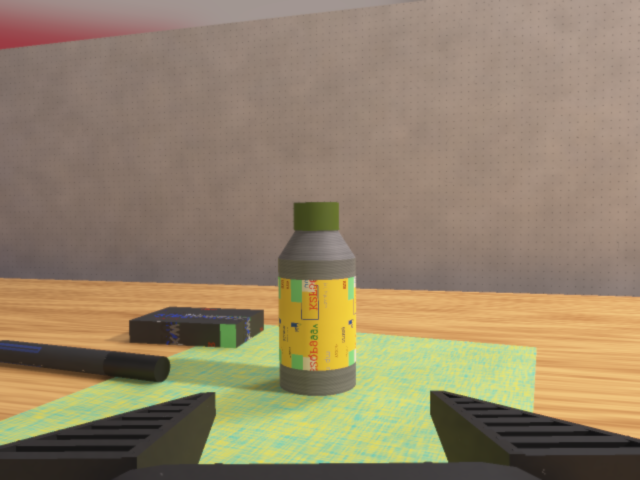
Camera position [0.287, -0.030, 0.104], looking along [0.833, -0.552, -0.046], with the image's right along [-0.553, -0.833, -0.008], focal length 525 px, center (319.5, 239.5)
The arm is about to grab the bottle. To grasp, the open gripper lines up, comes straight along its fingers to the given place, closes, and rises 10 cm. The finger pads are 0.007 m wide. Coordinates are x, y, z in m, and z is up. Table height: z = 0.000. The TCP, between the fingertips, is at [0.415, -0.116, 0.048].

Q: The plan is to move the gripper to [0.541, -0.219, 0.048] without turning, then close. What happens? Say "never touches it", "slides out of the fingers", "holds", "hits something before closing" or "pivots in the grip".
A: hits something before closing
